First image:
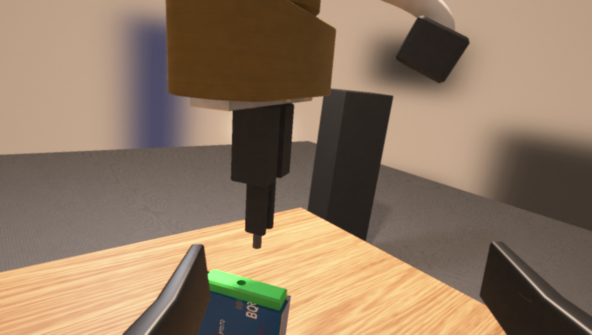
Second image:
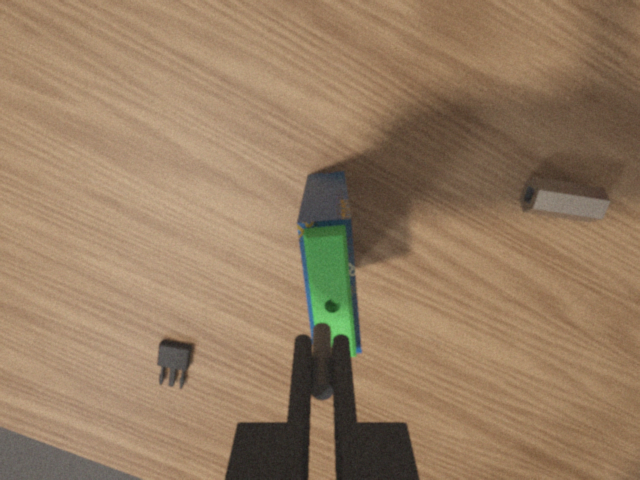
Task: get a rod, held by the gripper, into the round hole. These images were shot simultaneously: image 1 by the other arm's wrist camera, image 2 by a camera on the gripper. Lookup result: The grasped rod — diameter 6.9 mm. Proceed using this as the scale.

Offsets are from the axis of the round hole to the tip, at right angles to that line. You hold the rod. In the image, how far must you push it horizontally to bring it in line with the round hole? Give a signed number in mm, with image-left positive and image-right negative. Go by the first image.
+9 mm
